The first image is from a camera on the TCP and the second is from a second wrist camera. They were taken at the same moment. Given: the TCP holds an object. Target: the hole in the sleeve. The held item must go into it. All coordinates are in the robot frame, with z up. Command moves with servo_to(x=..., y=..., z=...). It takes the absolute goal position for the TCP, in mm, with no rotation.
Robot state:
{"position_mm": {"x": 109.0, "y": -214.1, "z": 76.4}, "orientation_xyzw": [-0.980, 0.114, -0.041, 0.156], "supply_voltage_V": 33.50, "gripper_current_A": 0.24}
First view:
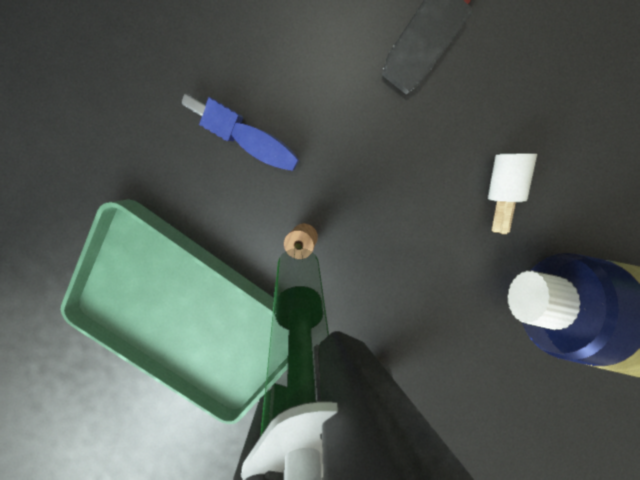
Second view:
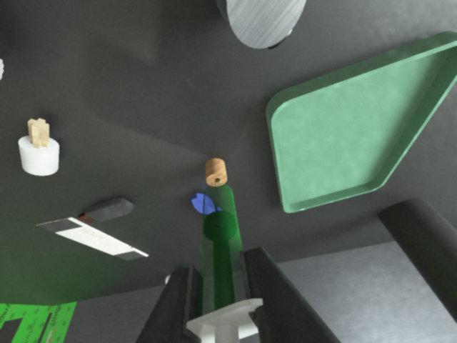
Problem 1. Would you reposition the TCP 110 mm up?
servo_to(x=109.0, y=-214.1, z=186.4)
